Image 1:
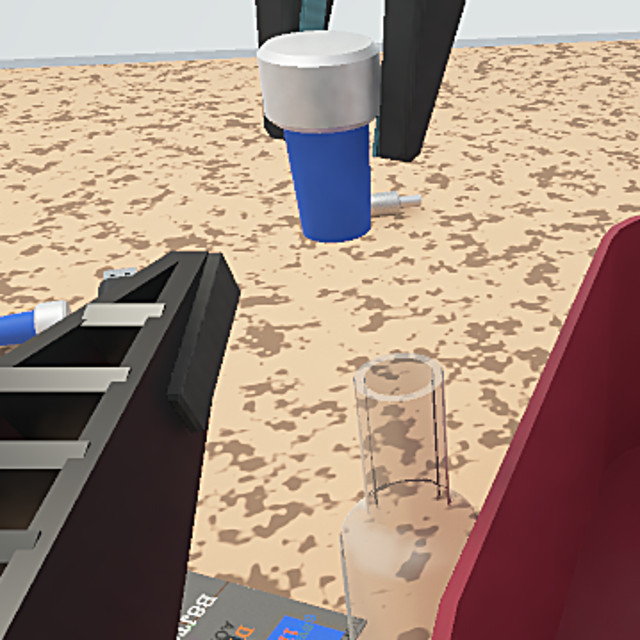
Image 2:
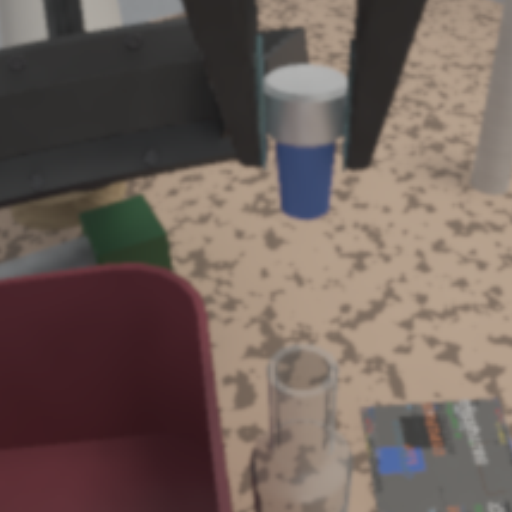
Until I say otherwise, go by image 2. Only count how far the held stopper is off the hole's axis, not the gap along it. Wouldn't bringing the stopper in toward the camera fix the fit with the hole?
Yes
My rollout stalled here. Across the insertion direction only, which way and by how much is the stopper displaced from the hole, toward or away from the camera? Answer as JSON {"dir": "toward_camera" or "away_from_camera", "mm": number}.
{"dir": "away_from_camera", "mm": 12.7}
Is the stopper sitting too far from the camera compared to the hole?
Yes
